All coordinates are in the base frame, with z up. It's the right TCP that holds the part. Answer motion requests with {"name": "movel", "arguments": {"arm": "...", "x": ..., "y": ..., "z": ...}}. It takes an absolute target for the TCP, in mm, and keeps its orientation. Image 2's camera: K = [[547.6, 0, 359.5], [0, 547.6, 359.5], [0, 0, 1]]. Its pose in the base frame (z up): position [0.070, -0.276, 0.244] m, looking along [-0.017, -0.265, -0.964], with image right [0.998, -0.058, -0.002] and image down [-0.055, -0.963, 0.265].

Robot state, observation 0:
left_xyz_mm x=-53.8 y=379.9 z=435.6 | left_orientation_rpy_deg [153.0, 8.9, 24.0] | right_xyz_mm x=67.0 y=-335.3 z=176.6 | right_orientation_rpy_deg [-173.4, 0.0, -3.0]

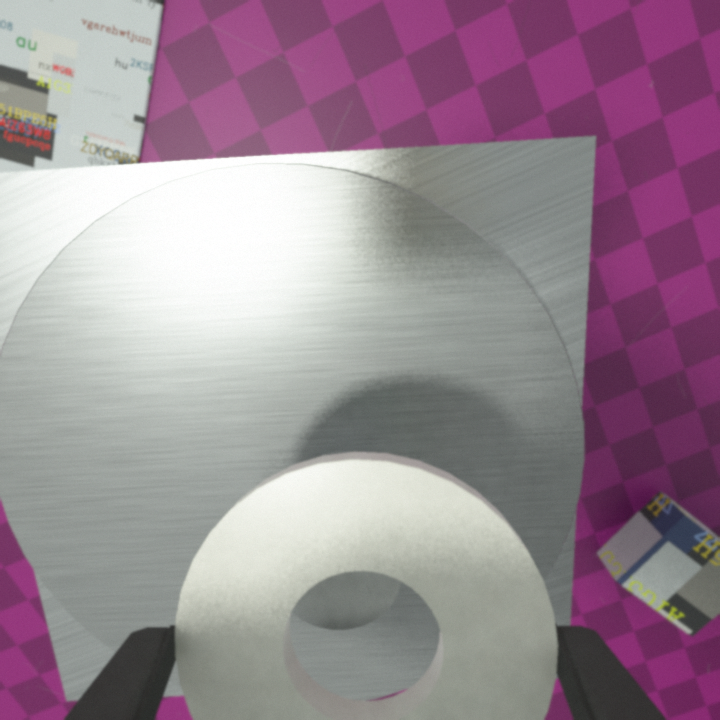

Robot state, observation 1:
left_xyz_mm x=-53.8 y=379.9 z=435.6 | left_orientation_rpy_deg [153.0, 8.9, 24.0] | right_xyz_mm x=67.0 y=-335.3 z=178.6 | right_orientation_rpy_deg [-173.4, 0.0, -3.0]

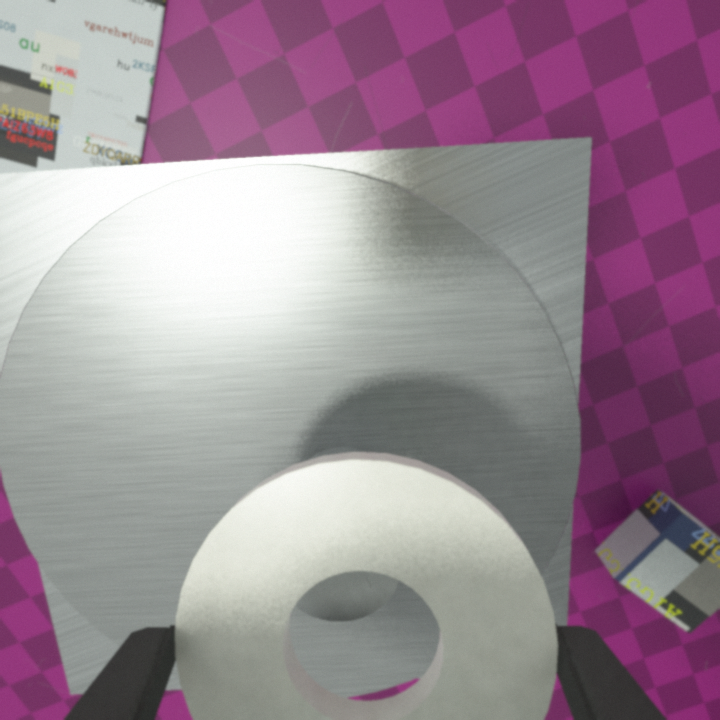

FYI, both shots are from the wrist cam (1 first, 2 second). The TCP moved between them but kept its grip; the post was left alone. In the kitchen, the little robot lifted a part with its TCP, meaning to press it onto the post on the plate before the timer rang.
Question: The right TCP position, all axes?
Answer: x=67.0 y=-335.3 z=178.6
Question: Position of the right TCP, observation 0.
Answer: x=67.0 y=-335.3 z=176.6
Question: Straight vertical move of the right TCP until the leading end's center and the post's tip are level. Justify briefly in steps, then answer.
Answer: Now at x=67.0 y=-335.3 z=178.6
Move by x=0.0 y=0.0 z=-14.9
x: 67.0 + 0.0 = 67.0
y: -335.3 + 0.0 = -335.3
z: 178.6 - 14.9 = 163.7
Answer: {"name": "movel", "arguments": {"arm": "right", "x": 67.0, "y": -335.3, "z": 163.7}}
